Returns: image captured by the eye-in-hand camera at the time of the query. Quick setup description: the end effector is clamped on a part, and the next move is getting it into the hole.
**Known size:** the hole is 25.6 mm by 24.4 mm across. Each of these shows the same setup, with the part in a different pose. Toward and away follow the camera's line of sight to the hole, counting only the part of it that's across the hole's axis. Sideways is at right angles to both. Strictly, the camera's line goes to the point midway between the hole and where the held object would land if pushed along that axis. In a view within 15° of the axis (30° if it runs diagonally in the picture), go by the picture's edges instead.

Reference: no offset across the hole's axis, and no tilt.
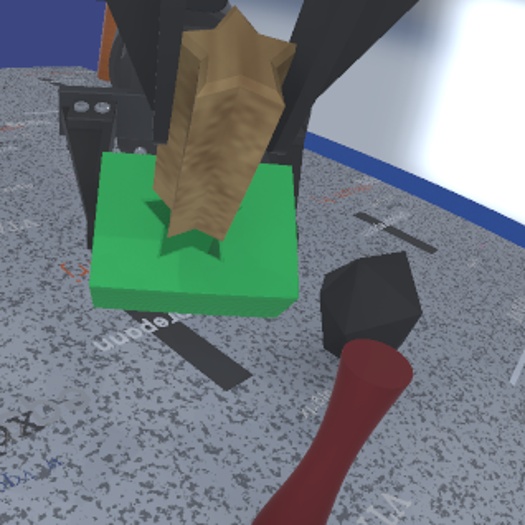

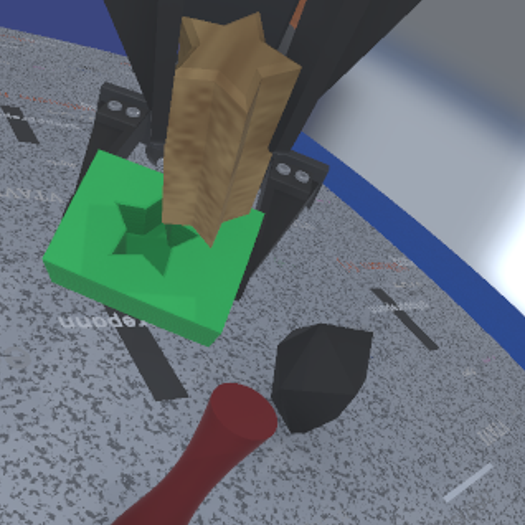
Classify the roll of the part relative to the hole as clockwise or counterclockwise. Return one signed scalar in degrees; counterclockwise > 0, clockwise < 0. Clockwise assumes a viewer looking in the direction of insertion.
-7
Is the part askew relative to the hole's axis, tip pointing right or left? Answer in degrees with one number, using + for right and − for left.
3
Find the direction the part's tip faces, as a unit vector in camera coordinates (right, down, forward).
[0.04, 0.39, 0.92]

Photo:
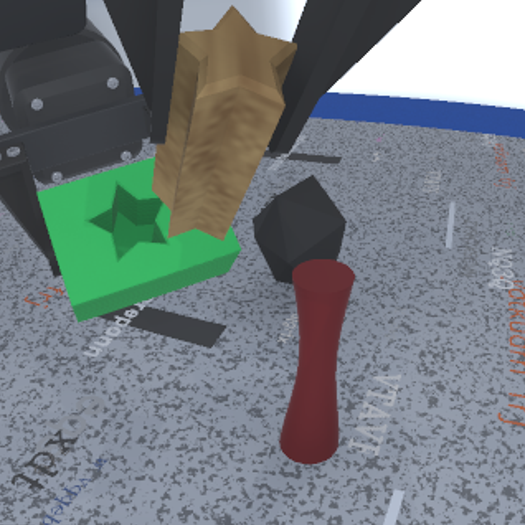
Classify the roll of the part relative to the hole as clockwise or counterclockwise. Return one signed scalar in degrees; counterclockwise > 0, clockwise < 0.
-22
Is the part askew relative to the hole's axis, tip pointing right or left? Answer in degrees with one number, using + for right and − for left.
0
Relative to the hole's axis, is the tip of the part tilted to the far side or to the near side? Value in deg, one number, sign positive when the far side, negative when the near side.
0
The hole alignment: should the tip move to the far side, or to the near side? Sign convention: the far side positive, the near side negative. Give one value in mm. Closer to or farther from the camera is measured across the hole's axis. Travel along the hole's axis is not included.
7
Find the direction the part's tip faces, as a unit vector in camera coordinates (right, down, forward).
[-0.01, 0.39, 0.92]

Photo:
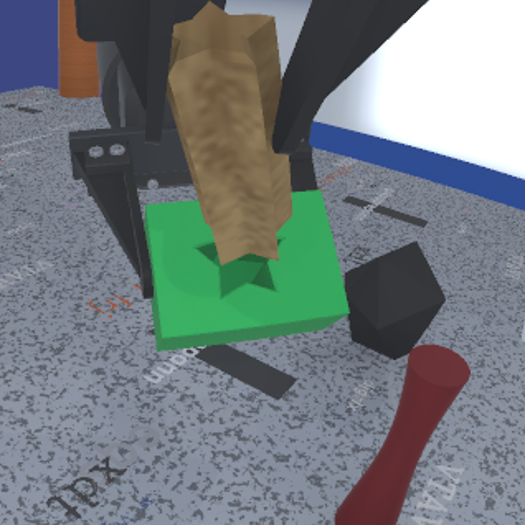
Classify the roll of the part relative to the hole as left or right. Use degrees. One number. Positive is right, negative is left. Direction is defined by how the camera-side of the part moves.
-10
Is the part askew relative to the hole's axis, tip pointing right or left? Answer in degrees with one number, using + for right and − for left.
21
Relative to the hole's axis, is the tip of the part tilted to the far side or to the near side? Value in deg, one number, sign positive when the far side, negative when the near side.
-2
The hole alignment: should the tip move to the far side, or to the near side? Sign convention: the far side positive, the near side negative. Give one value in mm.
2
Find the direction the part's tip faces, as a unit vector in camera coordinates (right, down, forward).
[0.28, 0.57, 0.77]

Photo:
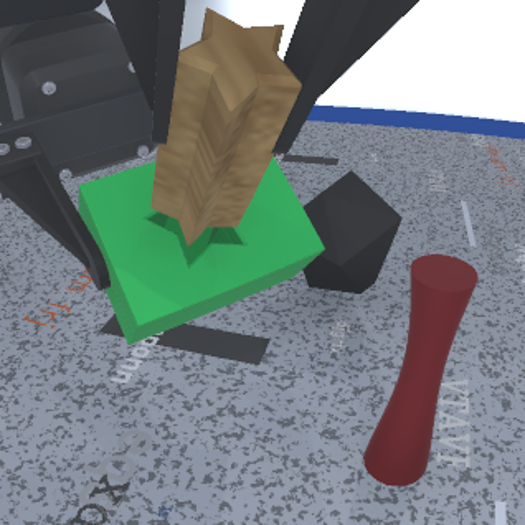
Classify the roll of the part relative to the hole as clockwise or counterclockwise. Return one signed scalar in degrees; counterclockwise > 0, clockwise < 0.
0
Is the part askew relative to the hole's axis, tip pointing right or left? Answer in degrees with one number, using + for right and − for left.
4
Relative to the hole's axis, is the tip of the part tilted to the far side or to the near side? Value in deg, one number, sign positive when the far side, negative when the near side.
4
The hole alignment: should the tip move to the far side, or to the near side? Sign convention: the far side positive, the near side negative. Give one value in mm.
-1
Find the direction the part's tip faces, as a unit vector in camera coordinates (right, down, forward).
[-0.01, 0.39, 0.92]

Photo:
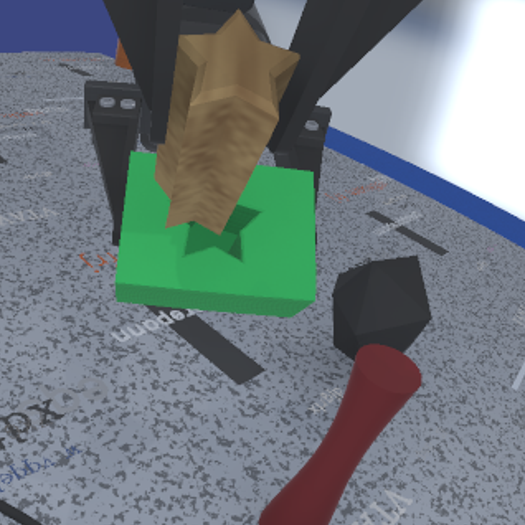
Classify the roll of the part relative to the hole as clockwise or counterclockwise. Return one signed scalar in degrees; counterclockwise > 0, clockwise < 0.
-2
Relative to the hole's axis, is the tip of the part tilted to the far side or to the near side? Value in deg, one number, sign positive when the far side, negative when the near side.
2
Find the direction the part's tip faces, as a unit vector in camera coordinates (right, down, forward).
[0.00, 0.32, 0.95]

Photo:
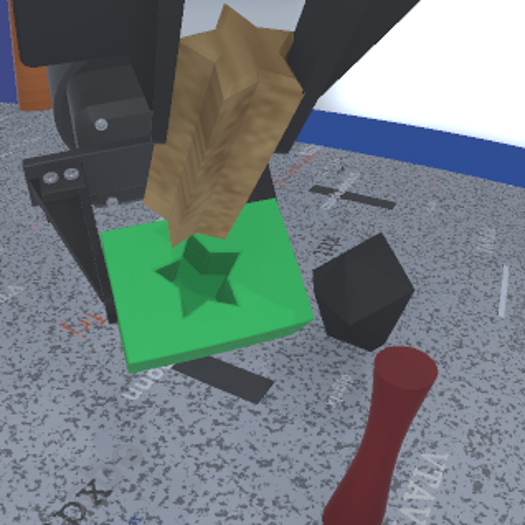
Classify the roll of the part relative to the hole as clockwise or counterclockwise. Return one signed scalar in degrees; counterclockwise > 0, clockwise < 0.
-1
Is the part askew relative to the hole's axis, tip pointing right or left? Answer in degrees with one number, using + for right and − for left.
-2
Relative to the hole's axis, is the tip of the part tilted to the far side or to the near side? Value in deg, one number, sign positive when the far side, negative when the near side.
-3
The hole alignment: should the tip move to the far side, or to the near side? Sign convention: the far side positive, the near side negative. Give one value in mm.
-7
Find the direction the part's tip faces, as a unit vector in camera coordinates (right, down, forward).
[-0.07, 0.42, 0.90]

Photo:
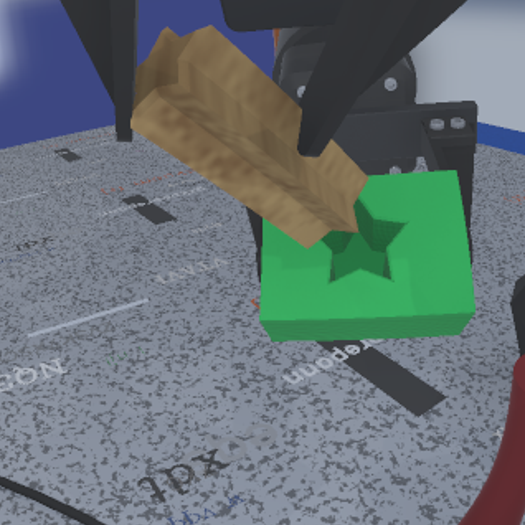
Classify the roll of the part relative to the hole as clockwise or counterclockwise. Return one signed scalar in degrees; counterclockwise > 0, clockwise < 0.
3
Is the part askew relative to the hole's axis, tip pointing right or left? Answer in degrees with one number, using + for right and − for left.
25
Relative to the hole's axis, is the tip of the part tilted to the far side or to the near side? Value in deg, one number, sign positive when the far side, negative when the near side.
-2
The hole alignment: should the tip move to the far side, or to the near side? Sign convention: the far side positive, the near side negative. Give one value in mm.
-4
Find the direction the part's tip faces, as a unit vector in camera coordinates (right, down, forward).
[0.74, 0.39, 0.55]
